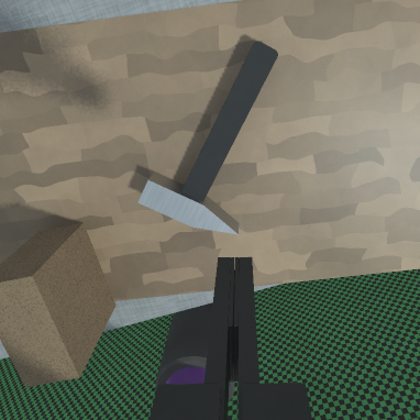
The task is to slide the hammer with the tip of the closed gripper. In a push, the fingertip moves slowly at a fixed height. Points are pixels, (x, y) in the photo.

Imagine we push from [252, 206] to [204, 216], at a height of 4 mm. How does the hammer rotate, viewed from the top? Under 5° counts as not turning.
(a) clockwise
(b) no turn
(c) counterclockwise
a
